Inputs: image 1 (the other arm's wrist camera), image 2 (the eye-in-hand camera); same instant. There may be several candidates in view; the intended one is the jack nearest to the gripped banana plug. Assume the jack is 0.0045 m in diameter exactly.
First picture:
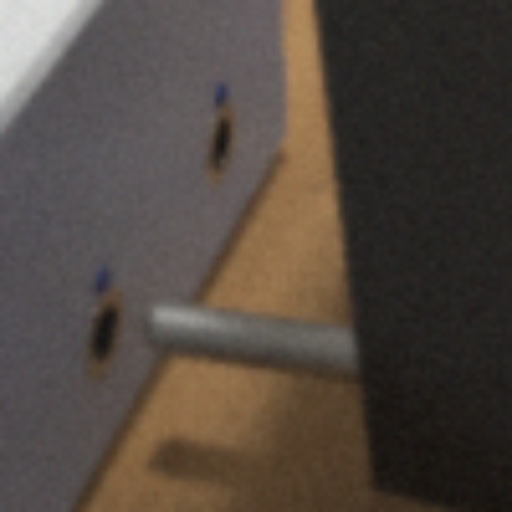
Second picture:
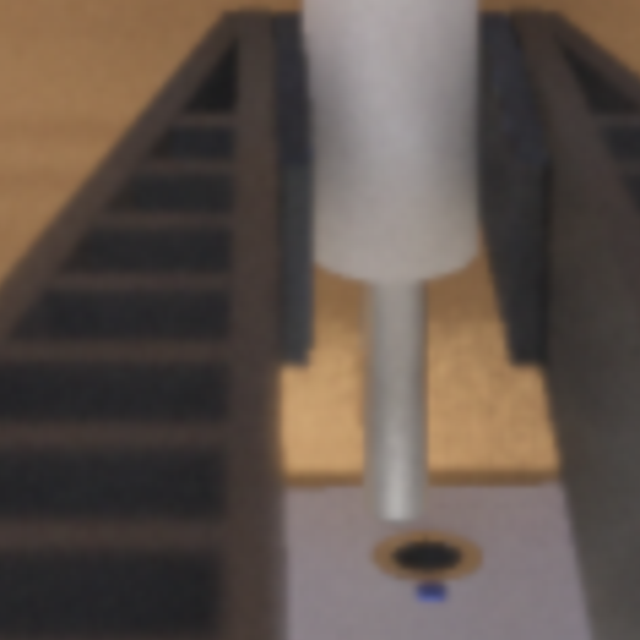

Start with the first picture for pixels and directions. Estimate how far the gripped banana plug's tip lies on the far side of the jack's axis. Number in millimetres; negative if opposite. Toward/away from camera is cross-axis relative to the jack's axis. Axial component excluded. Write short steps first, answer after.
The first picture: tip at (152, 325), jack at (104, 333)
The second picture: tip at (396, 512), jack at (427, 557)
Let g be the gap along the axis, d the offset away from the first picture's camera, and s the offset downward in the first picture
s ≈ -1.2 mm
In the first picture it looks 3.3 mm out along the axis: 0.94 g + 0.34 d = 3.3
In the second picture it looks -1.9 mm across the axis (right is positive): -0.76 d + 0.65 s = -1.9
Solving: g = 3.0 mm, d = 1.5 mm
Answer: +1.5
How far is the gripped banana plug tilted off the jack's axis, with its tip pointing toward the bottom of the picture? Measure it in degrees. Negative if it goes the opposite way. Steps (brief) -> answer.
Tip at (152, 325)
10 mm back along its center line: (280, 344)
If it were straight, that would be at (279, 351)
The difference has a component of 6.6 px toward the top of the picture
At about 13.98 px/mm, that's 6.6 / 13.98 = 0.5 mm
Its tail end leans asin(0.5 / 10) = 3° that way, so its tip points toward the bottom of the picture
Answer: +3
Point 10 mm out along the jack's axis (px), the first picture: (232, 359)
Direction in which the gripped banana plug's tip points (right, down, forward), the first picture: [-0.97, -0.09, 0.24]
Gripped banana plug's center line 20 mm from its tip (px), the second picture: (393, 215)
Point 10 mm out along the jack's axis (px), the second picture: (427, 408)
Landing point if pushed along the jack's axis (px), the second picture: (396, 556)
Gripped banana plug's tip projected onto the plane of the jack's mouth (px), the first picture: (114, 318)
